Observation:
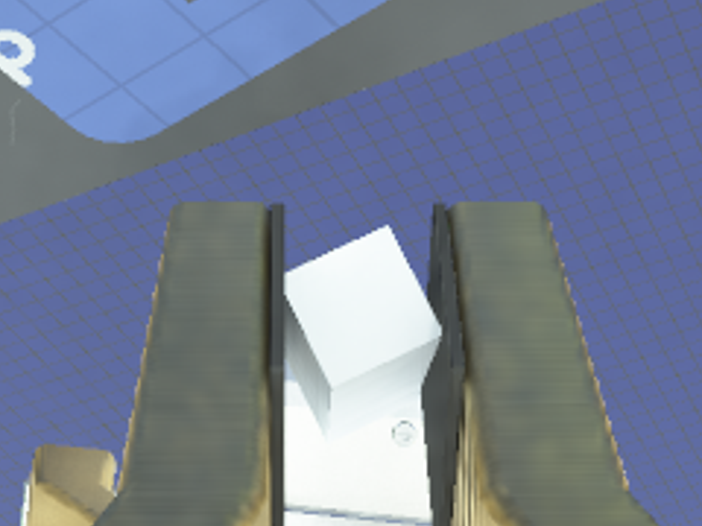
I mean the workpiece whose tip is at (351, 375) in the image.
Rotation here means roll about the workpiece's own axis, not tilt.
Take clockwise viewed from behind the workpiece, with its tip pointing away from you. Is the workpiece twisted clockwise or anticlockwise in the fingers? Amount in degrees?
Anticlockwise, 25°
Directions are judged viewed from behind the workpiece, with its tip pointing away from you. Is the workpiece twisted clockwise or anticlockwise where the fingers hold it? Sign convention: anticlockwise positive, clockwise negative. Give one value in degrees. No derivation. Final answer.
25
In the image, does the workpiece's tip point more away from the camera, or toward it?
Away
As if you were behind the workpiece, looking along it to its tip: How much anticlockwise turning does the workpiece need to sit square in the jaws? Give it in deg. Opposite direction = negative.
-25
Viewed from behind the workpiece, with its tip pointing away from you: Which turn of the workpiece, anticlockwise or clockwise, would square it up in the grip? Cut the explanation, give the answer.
Clockwise
